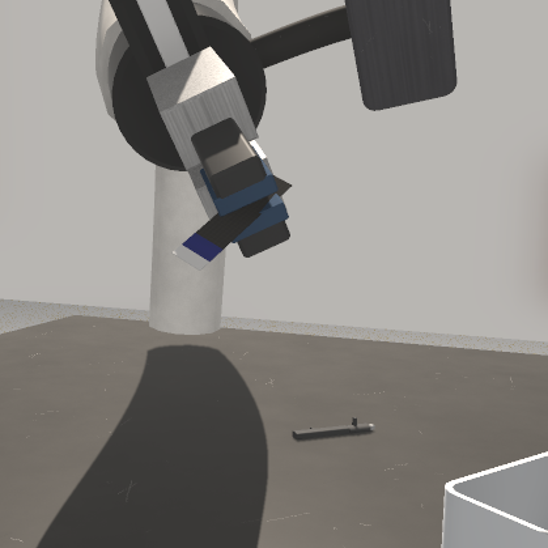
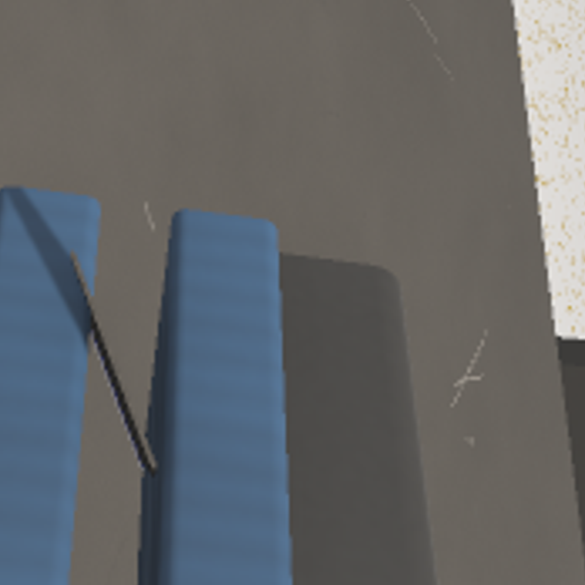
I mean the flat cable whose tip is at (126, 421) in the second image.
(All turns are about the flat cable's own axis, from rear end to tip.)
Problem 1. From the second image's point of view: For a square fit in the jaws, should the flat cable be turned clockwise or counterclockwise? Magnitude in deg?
clockwise, 29°
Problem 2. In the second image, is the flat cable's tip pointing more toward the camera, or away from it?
away
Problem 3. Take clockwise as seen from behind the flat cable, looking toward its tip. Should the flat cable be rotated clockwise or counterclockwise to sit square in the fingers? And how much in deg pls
clockwise, 29°
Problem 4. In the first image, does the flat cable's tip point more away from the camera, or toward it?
toward
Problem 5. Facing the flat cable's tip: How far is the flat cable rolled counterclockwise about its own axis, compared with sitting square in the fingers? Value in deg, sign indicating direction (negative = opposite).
-29
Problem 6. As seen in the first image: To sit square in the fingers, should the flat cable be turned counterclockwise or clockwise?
counterclockwise
